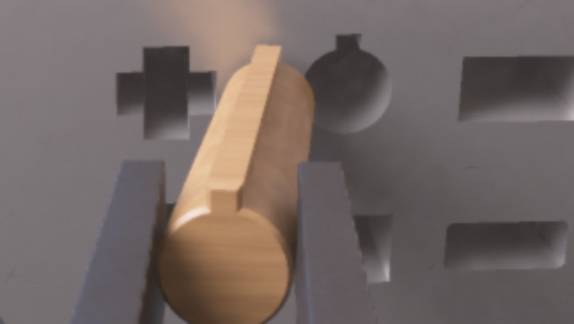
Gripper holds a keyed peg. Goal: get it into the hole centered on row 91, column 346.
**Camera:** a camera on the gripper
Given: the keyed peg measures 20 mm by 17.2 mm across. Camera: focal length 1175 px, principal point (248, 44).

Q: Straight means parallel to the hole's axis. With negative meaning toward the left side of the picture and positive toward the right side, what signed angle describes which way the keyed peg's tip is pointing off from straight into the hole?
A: +7°

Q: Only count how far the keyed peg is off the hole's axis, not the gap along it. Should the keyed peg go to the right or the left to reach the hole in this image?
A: The right

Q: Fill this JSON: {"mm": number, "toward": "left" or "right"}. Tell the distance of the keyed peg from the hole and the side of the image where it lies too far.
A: {"mm": 14.7, "toward": "left"}

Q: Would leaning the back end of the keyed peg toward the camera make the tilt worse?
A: Yes
